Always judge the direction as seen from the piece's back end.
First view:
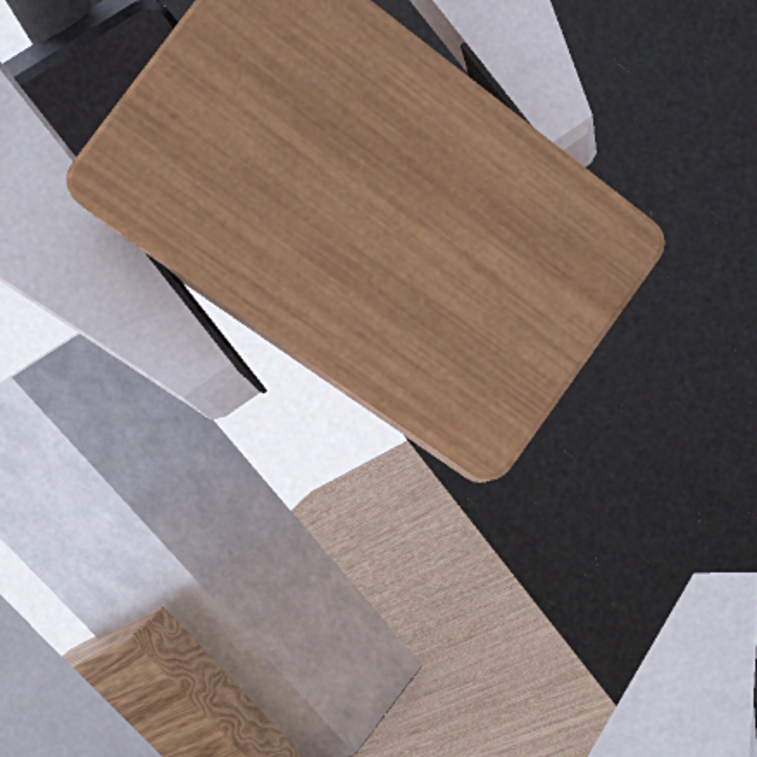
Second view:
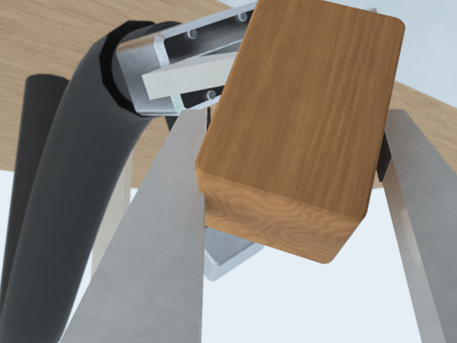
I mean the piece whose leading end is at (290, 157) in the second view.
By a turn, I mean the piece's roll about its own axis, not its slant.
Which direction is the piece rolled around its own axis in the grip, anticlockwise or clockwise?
clockwise
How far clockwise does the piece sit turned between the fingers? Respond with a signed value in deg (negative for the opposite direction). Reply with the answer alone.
18
